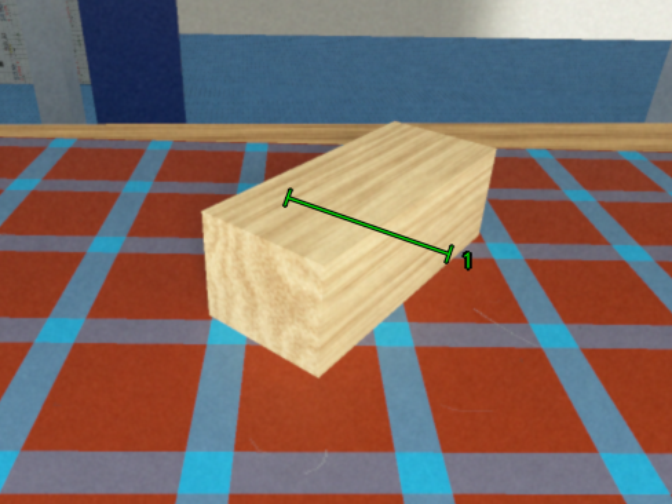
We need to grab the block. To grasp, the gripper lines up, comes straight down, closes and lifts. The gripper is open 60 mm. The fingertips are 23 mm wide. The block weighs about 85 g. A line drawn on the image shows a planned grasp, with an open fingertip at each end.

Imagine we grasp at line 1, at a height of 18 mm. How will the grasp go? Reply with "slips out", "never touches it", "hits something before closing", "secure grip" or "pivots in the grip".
secure grip
